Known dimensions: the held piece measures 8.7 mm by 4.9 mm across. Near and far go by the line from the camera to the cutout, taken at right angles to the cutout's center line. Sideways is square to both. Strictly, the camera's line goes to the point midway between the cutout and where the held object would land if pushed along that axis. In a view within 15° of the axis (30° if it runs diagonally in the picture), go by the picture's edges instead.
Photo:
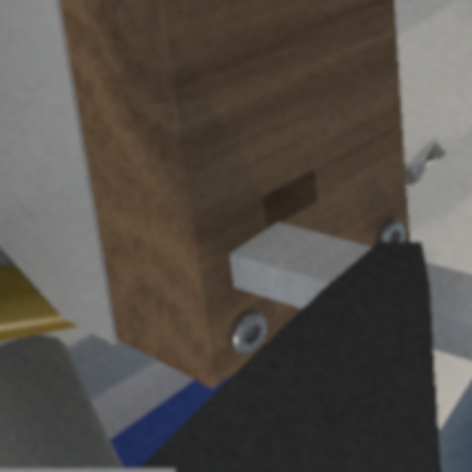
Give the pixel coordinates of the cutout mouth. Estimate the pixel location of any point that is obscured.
(291, 199)
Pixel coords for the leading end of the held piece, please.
(256, 253)
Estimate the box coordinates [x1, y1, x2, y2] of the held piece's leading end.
[229, 221, 281, 287]
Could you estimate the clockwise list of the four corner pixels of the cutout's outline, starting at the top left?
(263, 195), (314, 169), (317, 201), (267, 230)
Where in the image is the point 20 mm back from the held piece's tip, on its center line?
(380, 289)
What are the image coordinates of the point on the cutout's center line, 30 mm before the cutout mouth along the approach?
(465, 259)
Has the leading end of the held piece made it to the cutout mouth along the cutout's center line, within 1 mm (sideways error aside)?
Yes
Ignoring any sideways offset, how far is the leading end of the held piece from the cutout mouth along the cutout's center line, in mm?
0.6 mm
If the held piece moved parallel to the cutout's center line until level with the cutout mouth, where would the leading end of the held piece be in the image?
(253, 252)
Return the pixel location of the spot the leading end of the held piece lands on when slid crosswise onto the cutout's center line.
(294, 200)
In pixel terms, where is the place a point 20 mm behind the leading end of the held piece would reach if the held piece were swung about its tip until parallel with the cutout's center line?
(370, 298)
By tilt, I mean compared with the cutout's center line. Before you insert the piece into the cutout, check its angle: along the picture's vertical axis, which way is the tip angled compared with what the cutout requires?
Down
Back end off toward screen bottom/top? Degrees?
Toward screen top, 4°
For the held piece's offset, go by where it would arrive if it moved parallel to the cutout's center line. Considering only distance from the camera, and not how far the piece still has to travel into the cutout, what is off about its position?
It is too close to the camera
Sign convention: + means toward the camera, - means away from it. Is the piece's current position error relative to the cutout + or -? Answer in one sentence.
The error is +.
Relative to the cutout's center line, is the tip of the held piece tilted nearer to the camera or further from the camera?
Nearer
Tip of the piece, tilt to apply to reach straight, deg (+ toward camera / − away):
-4°
